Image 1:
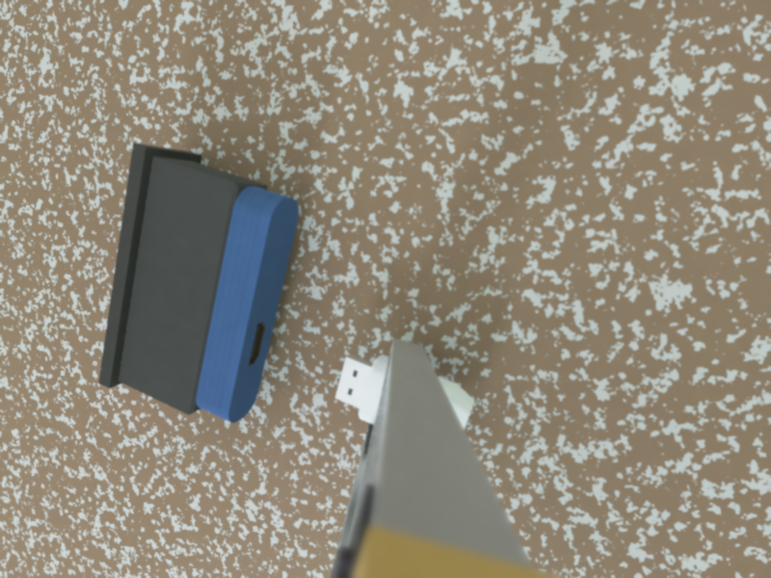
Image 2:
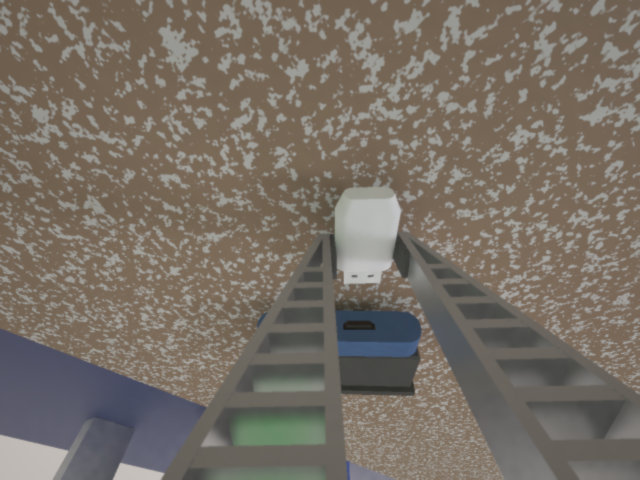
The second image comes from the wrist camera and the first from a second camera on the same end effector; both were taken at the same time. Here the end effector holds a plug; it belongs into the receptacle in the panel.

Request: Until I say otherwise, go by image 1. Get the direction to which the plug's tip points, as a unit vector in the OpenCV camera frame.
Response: [-0.91, -0.33, 0.24]

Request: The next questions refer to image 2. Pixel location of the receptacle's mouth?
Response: (359, 325)

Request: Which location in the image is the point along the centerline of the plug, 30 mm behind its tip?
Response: (366, 217)

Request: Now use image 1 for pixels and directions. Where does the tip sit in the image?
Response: (342, 374)

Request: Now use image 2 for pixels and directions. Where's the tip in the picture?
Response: (361, 279)

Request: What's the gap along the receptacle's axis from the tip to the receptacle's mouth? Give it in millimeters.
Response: 29.7 mm

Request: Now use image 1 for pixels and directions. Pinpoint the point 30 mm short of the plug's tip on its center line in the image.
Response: (435, 413)

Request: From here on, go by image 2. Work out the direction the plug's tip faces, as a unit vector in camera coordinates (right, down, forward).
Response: [0.03, 0.76, 0.64]

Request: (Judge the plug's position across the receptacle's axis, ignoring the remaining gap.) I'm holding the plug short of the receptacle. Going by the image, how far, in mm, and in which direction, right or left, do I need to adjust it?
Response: 0.7 mm, right

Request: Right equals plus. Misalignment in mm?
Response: -0.7 mm

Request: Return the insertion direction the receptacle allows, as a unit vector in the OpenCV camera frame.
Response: [0.04, 0.75, 0.66]

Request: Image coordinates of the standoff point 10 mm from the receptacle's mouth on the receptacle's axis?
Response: (360, 312)

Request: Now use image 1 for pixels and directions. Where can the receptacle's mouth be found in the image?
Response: (257, 343)

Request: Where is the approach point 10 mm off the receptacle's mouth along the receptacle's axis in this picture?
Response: (284, 354)

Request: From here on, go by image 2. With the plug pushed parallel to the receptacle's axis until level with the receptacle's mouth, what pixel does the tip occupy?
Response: (357, 322)

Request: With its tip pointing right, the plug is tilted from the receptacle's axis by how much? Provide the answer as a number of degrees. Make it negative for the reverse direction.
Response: 0

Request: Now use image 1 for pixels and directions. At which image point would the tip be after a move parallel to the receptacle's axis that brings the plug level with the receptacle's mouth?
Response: (260, 340)
